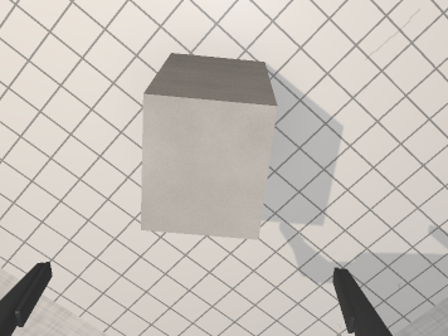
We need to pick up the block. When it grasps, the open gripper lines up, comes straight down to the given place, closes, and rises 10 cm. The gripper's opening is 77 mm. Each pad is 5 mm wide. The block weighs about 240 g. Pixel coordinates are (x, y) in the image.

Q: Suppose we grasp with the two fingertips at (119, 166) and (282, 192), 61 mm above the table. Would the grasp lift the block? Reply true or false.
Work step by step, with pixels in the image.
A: Way in: clear.
The fingers overlap it by 16 mm from their tips.
Width at the pads: 53 mm
Once gripped, the pads press on it head-on.
Weight: about 240 g
Center of mass: (210, 136), 13 mm horizontally from the middle of where it's gripped
The pads can hold that.
Answer: true
